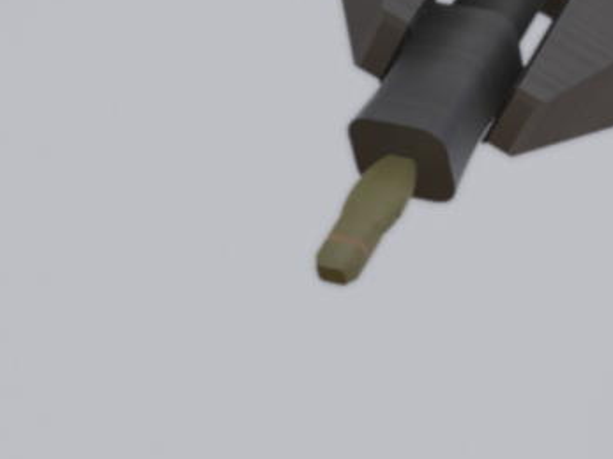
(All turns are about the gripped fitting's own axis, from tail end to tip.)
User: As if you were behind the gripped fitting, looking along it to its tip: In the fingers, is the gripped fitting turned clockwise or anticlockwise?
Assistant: clockwise

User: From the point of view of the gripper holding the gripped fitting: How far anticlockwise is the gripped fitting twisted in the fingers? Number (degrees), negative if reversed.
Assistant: -30

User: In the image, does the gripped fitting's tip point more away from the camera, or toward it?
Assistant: toward
